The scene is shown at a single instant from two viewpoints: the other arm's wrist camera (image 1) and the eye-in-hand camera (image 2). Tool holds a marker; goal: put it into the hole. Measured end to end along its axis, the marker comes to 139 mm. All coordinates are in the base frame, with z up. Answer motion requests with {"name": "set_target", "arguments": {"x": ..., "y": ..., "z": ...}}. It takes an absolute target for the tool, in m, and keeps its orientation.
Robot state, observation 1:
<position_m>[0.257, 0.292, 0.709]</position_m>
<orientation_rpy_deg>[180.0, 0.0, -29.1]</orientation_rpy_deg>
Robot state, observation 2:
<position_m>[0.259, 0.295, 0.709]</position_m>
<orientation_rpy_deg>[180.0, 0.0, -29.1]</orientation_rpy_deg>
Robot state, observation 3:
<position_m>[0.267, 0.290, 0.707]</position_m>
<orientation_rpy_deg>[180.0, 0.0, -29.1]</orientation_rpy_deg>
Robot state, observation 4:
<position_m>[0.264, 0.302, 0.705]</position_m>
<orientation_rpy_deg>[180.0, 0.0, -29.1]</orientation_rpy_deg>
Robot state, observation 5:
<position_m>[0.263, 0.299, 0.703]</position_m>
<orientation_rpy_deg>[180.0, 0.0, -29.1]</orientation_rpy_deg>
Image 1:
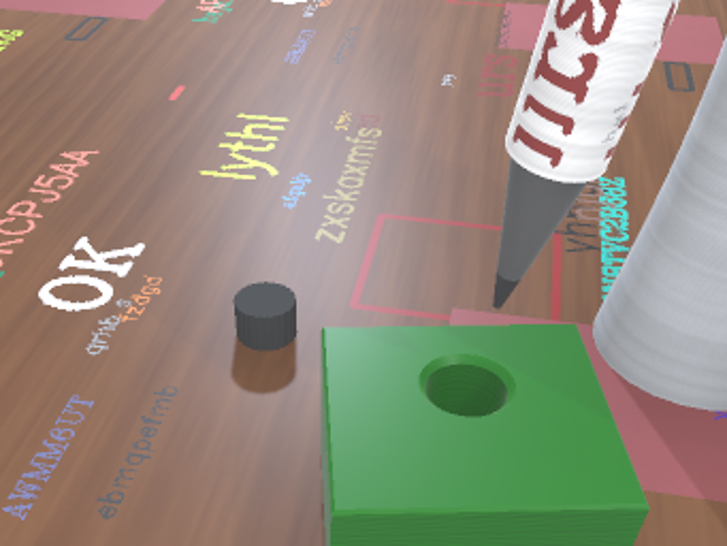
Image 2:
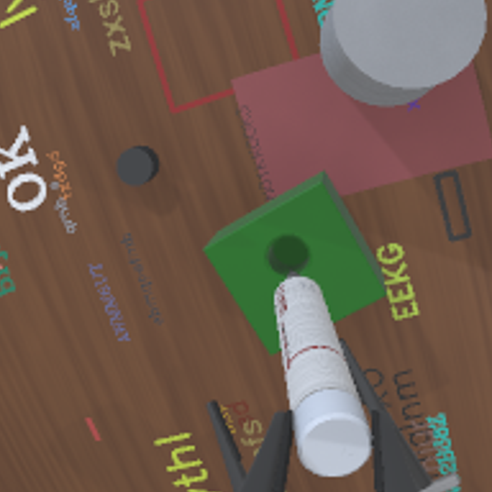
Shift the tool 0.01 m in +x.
{"name": "set_target", "arguments": {"x": 0.273, "y": 0.299, "z": 0.703}}
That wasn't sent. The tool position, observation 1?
[0.257, 0.292, 0.709]
